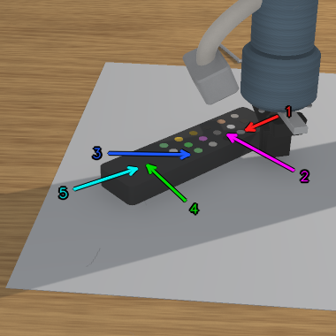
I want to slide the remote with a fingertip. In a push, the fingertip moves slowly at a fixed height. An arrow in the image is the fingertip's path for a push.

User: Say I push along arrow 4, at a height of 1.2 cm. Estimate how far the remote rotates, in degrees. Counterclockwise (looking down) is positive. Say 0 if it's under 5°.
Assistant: -20
